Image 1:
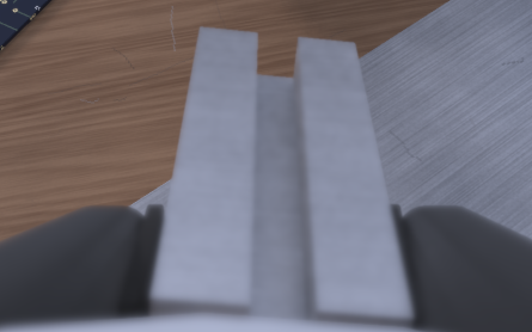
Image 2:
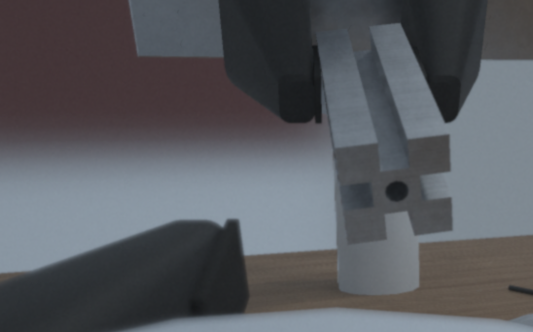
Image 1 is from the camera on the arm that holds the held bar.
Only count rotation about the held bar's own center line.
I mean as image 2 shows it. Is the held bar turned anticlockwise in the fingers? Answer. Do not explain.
Yes
